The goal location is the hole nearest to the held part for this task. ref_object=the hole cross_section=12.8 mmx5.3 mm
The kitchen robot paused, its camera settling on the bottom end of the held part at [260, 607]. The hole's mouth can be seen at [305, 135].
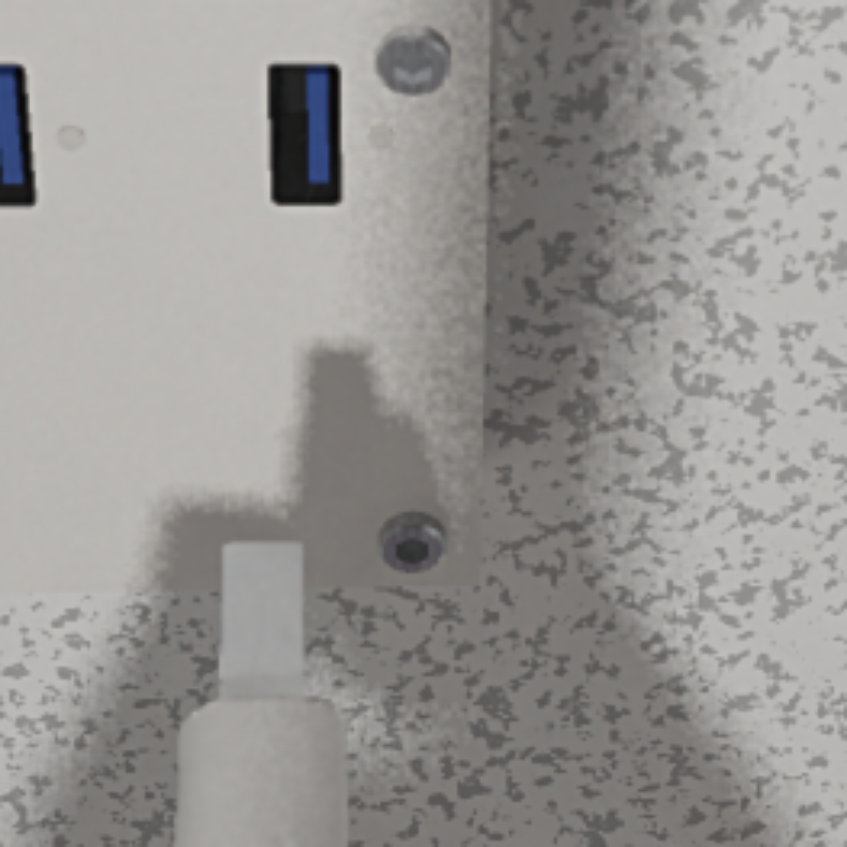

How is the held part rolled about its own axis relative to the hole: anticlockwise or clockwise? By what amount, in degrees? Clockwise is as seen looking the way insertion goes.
Clockwise, 3 degrees

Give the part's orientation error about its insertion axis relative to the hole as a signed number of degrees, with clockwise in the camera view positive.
3°

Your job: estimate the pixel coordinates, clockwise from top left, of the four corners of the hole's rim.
[266, 62], [340, 62], [342, 205], [270, 206]

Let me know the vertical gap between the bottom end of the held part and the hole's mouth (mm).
47.0 mm

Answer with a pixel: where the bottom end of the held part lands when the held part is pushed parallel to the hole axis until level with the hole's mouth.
[293, 132]

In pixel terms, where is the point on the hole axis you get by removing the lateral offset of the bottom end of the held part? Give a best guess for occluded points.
[275, 610]

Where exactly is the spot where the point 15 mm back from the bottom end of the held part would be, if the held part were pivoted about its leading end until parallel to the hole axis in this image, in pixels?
[246, 813]

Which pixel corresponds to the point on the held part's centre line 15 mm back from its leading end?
[259, 833]

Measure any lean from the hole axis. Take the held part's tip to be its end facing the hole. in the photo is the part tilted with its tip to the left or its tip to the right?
left

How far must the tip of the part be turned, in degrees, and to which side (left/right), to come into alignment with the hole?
3 degrees, right

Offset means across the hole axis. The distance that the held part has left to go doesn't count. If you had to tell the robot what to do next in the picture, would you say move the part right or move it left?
I'd say move it right.

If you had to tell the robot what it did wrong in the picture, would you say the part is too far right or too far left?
I'd say it's too far left.

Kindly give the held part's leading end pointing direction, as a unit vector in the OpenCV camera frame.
[-0.11, -0.60, 0.79]

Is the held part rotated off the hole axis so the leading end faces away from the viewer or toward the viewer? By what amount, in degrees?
Toward, 7 degrees

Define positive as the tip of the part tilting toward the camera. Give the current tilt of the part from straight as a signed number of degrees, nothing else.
7
